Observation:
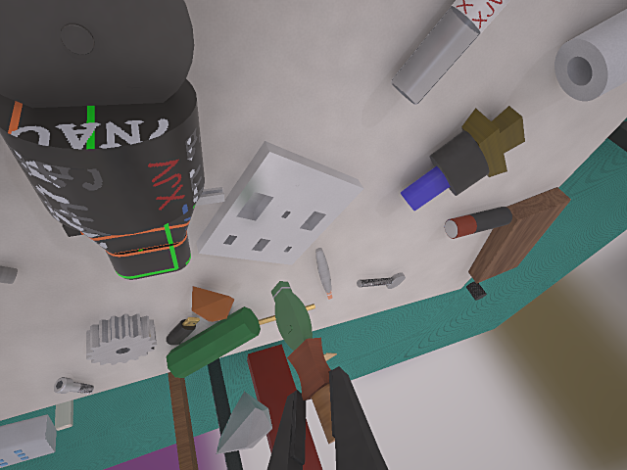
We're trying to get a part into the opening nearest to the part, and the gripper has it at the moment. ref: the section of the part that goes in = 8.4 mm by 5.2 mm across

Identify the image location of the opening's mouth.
[260, 245]
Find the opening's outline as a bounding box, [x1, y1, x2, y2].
[251, 238, 270, 251]
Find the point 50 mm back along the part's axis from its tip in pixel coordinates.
[319, 386]
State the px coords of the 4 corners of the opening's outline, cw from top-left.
[260, 238], [270, 240], [261, 251], [251, 249]
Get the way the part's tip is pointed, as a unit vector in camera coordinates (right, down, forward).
[-0.38, -0.73, 0.57]
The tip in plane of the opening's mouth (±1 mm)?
No
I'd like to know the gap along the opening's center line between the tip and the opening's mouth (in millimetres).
24 mm
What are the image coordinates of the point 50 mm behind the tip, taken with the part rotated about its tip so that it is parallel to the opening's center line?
[316, 388]
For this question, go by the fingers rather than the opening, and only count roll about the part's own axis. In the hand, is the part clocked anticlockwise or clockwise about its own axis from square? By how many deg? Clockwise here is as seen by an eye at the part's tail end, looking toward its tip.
Anticlockwise, 18.3°
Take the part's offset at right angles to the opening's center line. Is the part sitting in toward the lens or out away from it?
out
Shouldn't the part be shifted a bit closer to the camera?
Yes
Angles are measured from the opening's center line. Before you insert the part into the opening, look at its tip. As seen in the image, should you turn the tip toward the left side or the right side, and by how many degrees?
The right side, 1.6 degrees
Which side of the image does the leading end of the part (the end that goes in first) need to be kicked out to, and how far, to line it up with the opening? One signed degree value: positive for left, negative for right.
-1.6°
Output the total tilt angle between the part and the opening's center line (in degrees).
2.3°
